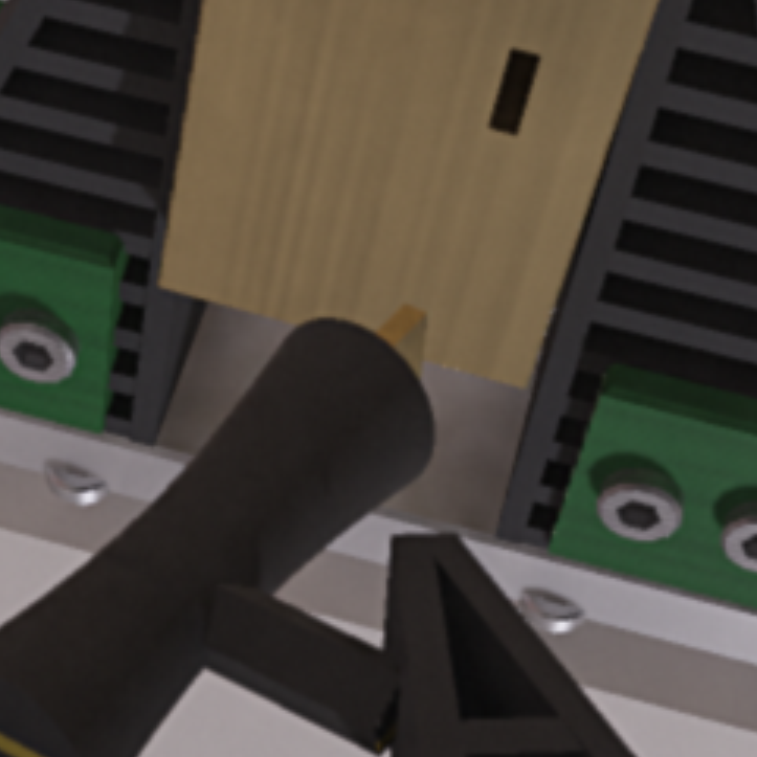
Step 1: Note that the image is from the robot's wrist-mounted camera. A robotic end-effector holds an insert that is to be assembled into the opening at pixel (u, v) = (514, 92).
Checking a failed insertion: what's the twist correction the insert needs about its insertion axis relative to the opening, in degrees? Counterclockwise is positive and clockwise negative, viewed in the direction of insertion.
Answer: -8°

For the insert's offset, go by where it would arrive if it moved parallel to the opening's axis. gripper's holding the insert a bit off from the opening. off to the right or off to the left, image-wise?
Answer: to the left

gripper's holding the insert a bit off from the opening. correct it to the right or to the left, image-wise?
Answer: to the right

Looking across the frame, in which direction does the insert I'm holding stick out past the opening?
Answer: To the left.

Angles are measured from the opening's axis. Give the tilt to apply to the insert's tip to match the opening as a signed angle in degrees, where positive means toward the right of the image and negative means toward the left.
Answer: -20°

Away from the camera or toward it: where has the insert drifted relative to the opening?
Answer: Away from it

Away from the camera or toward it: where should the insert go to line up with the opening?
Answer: Toward it
